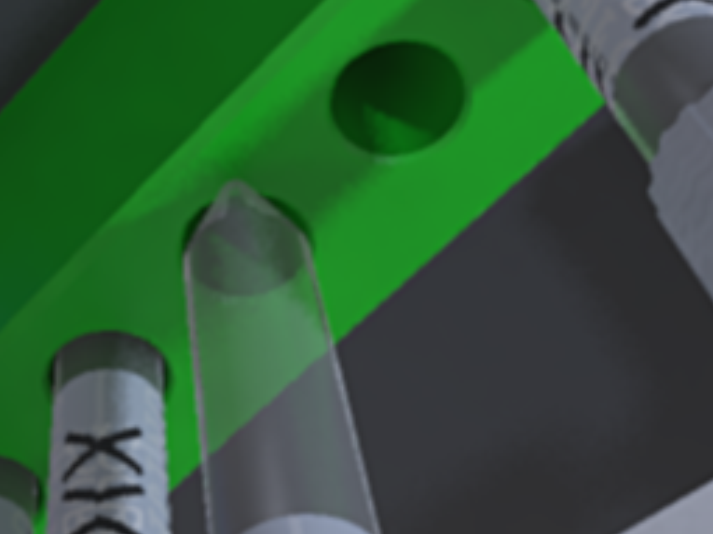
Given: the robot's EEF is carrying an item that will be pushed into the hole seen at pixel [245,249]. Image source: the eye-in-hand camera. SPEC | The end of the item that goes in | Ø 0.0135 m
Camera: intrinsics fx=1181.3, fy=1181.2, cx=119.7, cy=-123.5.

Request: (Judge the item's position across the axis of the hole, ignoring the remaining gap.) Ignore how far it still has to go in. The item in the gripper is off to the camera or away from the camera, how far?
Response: To the camera, 10.3 mm.
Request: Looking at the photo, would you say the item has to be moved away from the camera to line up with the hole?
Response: Yes
